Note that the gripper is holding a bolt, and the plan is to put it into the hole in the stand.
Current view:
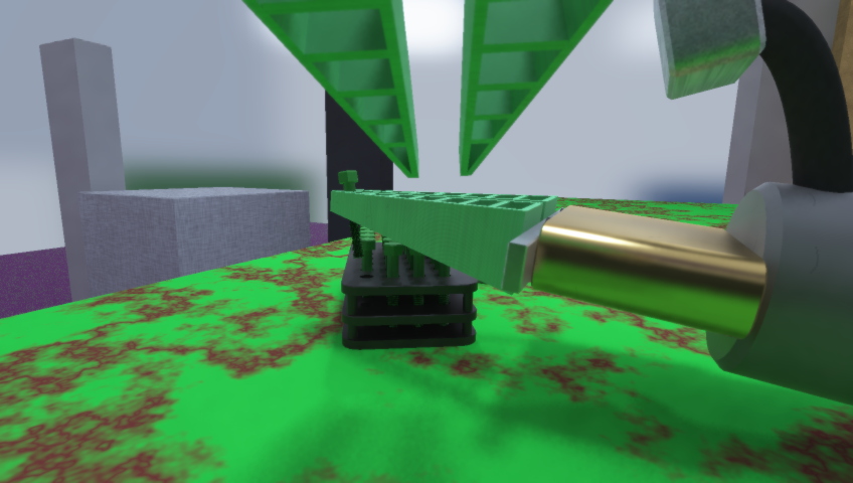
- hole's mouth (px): (366, 276)
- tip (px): (358, 257)
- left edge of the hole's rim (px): (359, 276)
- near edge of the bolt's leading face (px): (358, 258)
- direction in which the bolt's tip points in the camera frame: [0.12, 0.99, 0.06]
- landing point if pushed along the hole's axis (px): (358, 275)
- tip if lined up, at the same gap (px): (366, 258)

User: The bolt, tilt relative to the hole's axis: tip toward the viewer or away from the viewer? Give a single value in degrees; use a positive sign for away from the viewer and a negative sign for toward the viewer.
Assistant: -7
